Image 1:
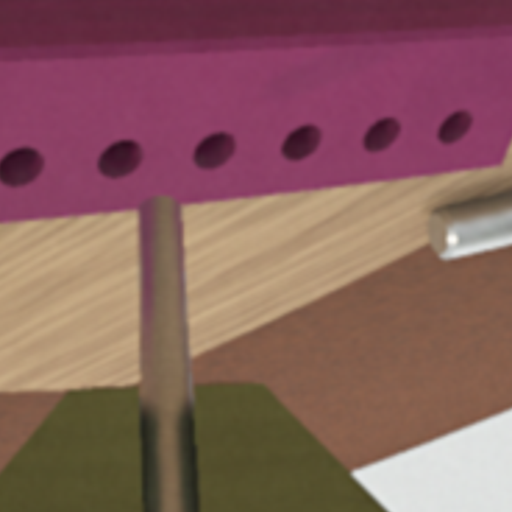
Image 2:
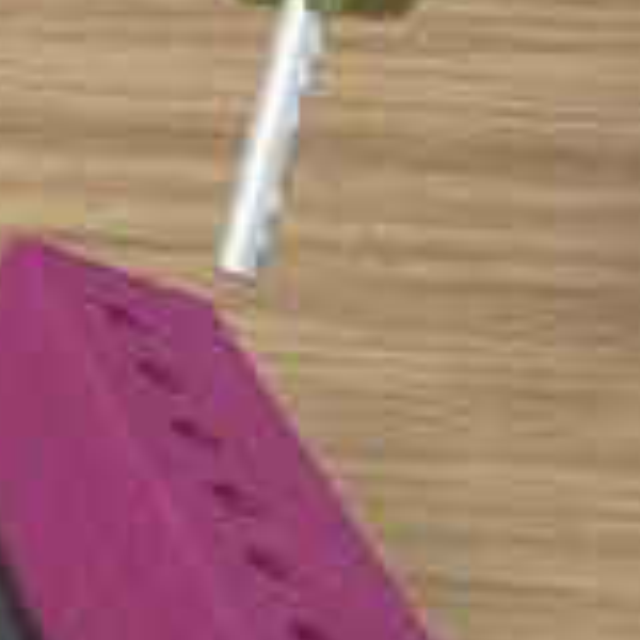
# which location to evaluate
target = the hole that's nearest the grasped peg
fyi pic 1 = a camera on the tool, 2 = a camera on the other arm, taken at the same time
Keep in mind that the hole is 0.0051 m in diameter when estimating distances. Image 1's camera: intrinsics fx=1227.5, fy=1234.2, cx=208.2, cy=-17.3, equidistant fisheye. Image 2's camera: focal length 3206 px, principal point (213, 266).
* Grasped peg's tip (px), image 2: (236, 277)
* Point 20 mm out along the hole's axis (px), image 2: (267, 176)

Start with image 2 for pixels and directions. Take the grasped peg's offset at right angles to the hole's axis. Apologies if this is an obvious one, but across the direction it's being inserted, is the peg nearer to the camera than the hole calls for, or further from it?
further

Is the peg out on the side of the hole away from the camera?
Yes
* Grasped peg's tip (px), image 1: (159, 209)

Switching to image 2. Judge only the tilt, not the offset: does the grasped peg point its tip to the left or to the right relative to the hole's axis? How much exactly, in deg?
13 degrees right

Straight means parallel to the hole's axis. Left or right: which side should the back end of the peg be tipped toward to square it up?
Right
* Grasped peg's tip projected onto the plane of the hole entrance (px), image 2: (181, 380)
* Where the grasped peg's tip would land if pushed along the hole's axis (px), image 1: (120, 143)
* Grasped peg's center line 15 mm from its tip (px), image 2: (280, 108)

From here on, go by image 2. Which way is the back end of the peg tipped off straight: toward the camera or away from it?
The back end is tipped away from the camera.

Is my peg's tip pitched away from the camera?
No.
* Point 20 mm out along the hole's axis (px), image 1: (198, 292)
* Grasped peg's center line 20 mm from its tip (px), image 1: (165, 372)
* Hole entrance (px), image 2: (162, 376)
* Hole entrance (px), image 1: (120, 159)
